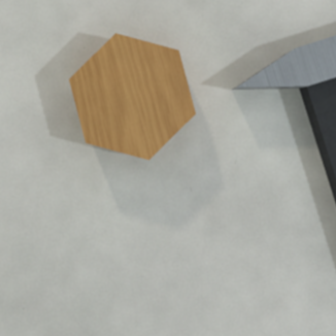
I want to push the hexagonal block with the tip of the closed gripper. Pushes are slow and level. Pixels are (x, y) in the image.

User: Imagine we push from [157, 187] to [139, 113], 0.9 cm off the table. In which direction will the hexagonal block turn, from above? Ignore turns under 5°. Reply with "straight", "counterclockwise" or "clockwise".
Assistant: straight
